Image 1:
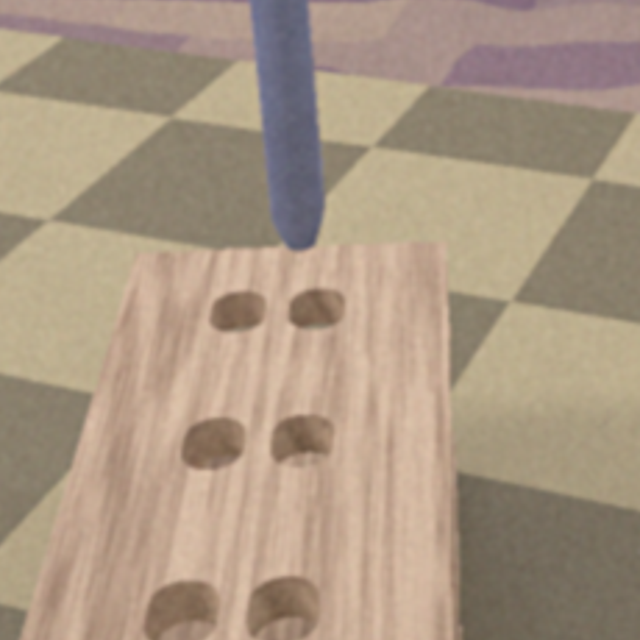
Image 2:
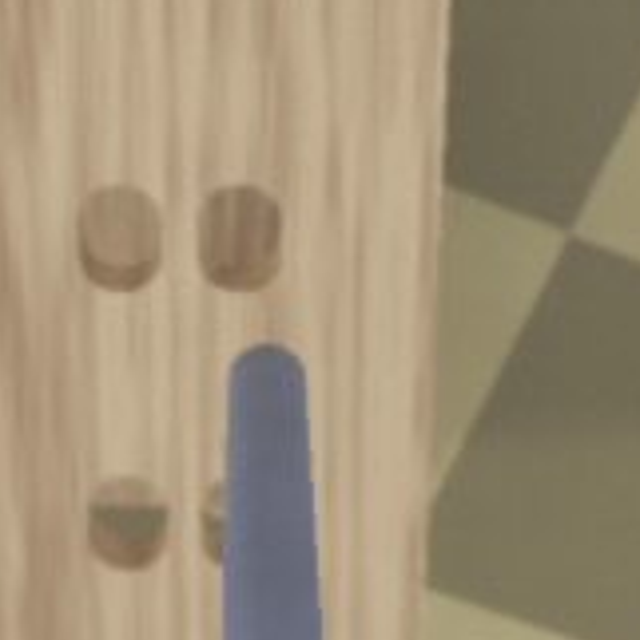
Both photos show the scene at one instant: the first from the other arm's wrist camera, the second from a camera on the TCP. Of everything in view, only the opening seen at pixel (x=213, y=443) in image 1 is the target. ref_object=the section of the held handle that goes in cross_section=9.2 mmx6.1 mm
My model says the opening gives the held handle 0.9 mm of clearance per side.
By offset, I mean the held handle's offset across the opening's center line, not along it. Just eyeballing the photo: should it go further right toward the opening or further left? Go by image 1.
It should go further left.
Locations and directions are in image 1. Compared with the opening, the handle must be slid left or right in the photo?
Left
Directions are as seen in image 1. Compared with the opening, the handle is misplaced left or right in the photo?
Right
